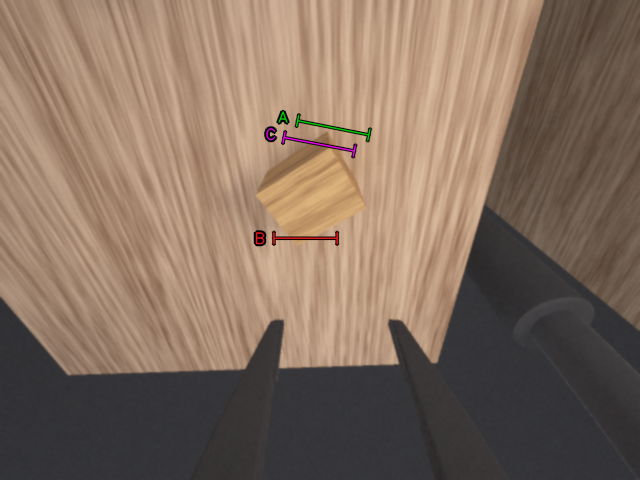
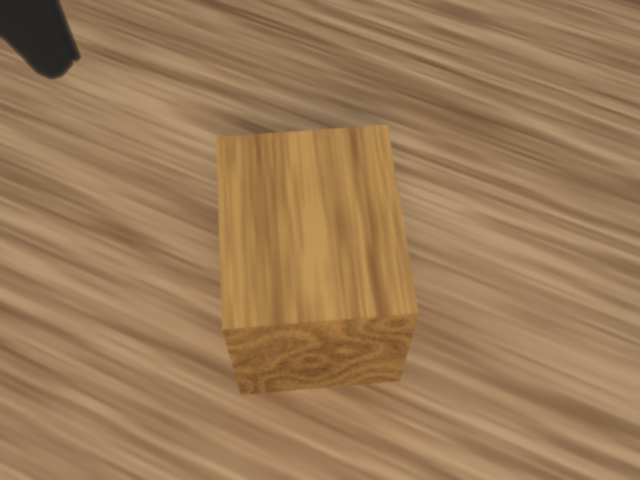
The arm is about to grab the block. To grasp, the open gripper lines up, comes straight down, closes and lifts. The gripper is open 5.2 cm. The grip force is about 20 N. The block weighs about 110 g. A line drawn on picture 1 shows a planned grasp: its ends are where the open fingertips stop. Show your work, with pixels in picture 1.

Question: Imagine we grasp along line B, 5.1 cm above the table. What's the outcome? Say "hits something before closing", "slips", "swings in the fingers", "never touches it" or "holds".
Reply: Open fingertips: (273, 238) and (337, 238)
Way in: clear.
The fingers overlap it by 0.5 cm from their tips.
They meet a corner or a slope.
That's too steep for friction to hold.
Answer: slips
